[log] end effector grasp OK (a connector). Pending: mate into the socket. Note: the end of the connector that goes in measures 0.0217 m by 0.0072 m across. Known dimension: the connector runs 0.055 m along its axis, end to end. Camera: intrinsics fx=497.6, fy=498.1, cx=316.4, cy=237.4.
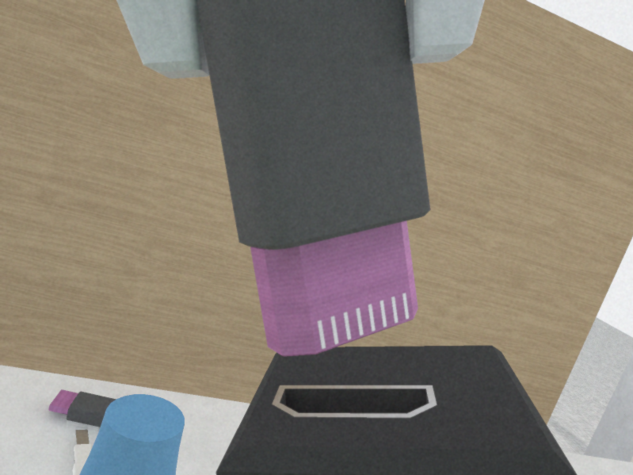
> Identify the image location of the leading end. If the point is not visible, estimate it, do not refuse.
(352, 330)

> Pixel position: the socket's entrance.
(353, 400)

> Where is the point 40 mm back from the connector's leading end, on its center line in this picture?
(305, 19)

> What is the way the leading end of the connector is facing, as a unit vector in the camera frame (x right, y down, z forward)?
[0.15, 0.98, 0.14]

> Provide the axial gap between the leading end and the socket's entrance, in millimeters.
12.8 mm

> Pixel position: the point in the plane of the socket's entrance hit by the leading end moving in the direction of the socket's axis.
(356, 419)

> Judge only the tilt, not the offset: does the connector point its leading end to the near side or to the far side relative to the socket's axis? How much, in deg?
Near side, 1 deg

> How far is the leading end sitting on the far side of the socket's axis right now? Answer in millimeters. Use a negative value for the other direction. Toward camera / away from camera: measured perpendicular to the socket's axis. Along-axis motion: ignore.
-5.3

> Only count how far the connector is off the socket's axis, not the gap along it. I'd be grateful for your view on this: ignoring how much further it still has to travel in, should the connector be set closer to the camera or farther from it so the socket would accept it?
farther

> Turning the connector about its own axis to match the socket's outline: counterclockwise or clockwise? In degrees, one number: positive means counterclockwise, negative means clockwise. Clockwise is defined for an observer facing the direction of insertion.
-36

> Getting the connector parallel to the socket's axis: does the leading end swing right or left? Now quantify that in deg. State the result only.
Left, 5 deg

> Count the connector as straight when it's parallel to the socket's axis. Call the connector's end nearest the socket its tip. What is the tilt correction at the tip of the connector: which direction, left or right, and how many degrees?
Left, 5°

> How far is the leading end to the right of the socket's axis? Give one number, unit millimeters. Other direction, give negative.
0.4

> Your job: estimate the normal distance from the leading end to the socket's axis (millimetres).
5.3 mm
